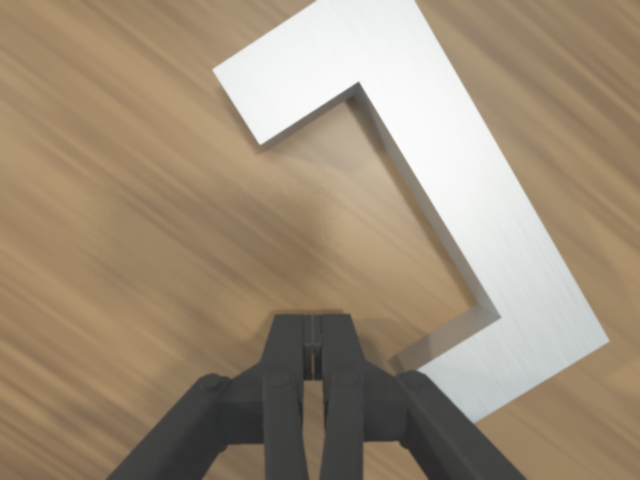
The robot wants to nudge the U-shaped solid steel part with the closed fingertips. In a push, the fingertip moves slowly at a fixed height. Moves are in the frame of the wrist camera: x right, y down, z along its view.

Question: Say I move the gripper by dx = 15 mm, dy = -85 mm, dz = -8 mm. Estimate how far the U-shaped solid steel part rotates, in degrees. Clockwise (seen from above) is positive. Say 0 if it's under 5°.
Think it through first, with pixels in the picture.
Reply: The push goes from (312, 331) to (365, 35).
In the picture, it goes mostly up.
The center of mass is at (431, 198).
The push's line passes left of the center of mass.
Pushing up, left of the center of mass, turns it clockwise.
Answer: 20
